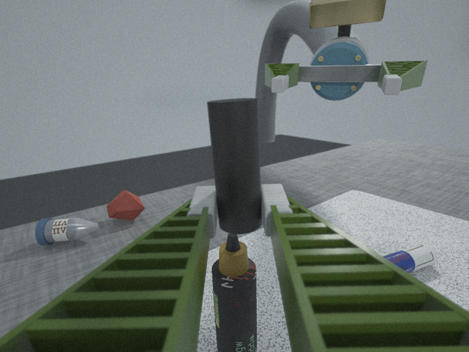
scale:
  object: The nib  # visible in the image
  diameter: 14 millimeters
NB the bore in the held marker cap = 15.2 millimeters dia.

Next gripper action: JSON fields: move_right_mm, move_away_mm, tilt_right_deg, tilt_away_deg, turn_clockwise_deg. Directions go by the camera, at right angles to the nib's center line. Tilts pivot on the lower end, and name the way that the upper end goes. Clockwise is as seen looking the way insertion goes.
{"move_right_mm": -3.6, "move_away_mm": 8.3, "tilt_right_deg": 2, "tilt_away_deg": 1, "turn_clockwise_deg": 0}
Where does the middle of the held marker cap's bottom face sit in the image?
(240, 223)
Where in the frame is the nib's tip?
(232, 234)
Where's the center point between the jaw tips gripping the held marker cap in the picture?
(239, 196)
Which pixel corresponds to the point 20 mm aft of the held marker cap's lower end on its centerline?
(237, 176)
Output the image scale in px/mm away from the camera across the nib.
1.2
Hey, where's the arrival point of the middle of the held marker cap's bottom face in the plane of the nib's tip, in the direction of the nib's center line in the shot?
(241, 244)
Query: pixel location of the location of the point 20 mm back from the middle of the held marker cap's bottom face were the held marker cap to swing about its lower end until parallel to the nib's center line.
(239, 176)
